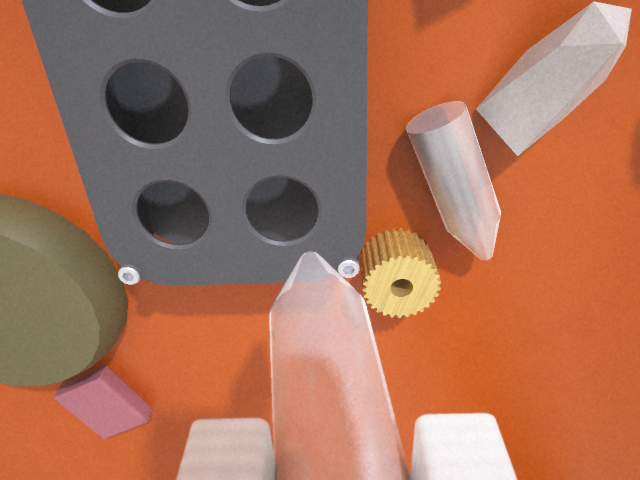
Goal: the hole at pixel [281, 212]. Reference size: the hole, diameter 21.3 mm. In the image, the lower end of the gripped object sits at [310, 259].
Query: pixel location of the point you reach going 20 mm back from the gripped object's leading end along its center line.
[320, 330]
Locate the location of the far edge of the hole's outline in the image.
[278, 242]
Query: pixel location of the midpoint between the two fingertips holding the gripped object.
[343, 474]
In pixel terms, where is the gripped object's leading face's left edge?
[299, 259]
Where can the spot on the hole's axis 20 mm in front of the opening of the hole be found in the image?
[275, 249]
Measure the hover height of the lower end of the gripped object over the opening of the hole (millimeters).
37.4
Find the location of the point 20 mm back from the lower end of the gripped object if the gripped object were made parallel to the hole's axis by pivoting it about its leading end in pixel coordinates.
[307, 322]
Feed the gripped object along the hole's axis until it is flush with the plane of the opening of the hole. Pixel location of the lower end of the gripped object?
[314, 185]
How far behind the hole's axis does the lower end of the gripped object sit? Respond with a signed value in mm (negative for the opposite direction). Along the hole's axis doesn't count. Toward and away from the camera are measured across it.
-9.8
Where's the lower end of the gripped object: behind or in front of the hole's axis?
in front
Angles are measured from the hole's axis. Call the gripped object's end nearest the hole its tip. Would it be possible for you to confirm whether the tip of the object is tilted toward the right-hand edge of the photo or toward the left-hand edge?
It is tilted toward the left-hand edge.
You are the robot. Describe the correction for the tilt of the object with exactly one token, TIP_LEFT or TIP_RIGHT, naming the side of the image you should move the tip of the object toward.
TIP_RIGHT
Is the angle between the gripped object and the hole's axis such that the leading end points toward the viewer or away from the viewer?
toward
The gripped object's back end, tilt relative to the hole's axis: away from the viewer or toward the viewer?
away
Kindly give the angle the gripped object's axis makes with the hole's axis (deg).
9
